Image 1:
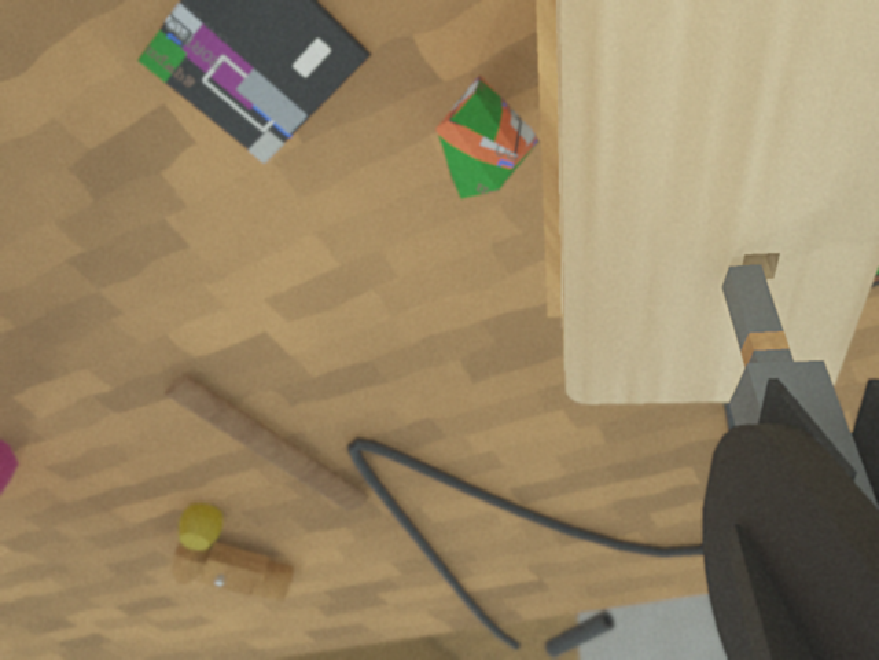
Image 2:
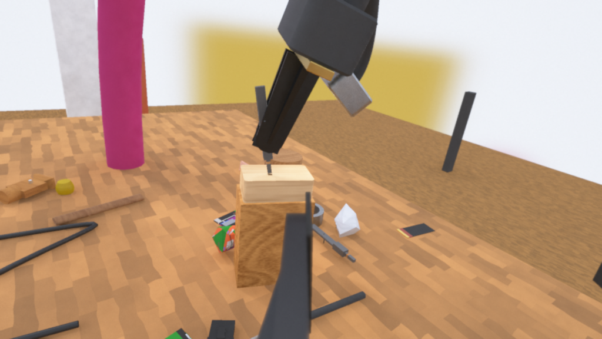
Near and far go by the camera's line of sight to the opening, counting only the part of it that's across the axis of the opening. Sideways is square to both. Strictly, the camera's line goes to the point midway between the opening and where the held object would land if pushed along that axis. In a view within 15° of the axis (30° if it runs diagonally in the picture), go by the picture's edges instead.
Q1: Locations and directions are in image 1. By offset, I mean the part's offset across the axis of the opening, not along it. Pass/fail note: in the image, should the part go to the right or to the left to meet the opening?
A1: To the right
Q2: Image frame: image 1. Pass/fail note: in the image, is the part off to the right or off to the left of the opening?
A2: Off to the left
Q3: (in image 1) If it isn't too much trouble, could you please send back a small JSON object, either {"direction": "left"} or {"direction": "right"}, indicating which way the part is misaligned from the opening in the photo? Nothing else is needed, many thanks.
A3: {"direction": "left"}
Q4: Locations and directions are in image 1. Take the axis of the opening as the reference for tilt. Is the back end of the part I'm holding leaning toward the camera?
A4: No.
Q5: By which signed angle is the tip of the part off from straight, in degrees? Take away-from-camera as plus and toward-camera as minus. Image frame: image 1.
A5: -11°
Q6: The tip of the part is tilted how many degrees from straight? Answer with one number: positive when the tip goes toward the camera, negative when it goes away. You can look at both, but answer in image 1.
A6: +11°
